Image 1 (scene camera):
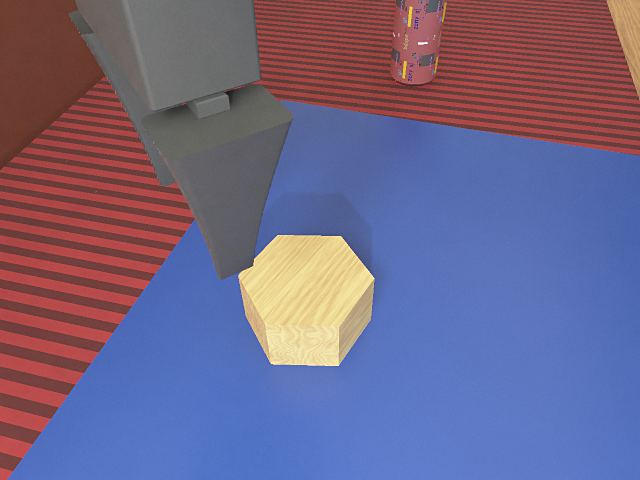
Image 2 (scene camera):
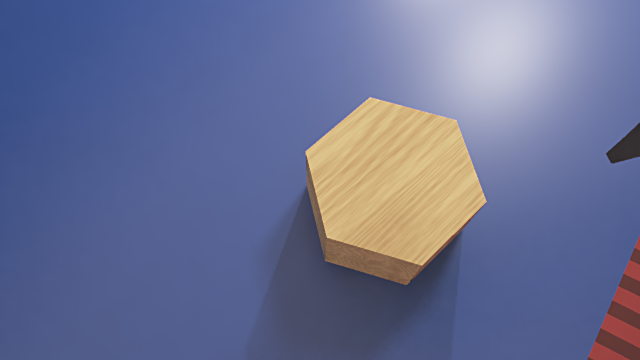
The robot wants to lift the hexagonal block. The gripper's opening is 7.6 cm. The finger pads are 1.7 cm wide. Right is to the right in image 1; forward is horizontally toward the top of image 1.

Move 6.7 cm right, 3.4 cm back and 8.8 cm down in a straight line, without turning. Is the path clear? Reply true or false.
false
